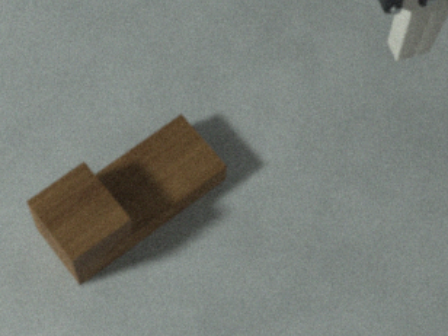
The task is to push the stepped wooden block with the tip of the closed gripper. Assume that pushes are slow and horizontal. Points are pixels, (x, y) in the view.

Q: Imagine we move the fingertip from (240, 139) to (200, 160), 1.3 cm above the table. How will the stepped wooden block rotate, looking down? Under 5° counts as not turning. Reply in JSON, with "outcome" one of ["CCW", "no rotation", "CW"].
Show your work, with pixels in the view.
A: In the view, it goes mostly left.
The center of mass is at (116, 204).
The push's line passes through the center of mass.
Pushing left, through the center of mass, slides it with almost no turn.
Answer: {"outcome": "no rotation"}
